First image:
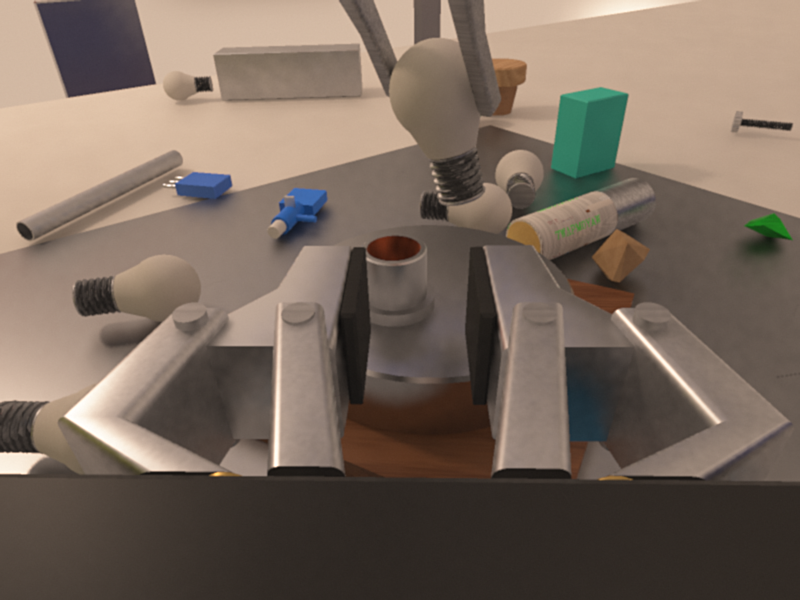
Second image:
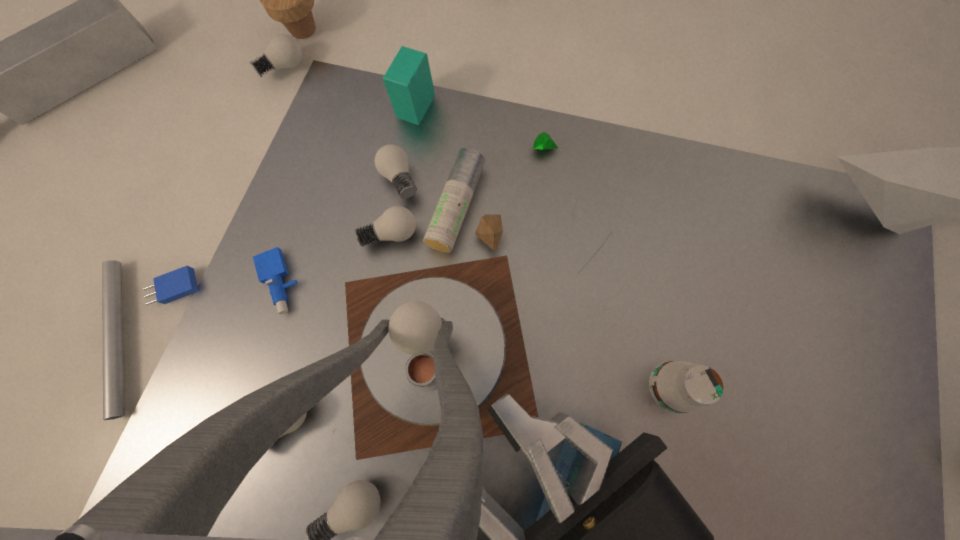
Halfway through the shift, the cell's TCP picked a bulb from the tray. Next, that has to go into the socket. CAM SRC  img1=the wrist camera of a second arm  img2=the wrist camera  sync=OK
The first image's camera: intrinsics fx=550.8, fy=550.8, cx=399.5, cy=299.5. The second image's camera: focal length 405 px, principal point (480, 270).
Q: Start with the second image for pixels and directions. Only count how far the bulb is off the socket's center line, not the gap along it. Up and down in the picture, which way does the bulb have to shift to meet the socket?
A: Down

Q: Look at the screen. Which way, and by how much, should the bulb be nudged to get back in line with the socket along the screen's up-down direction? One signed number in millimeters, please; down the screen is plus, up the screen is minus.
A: +16.8 mm

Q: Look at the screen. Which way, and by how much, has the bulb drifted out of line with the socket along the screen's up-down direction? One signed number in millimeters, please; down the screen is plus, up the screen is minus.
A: -16.8 mm

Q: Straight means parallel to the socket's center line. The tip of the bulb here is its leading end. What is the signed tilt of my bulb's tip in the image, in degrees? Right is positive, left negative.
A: 13°

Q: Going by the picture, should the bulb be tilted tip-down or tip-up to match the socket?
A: tip-down

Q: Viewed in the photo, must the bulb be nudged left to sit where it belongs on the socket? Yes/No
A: Yes

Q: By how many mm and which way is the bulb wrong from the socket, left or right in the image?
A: 8.6 mm right

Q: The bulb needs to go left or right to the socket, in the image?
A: Left
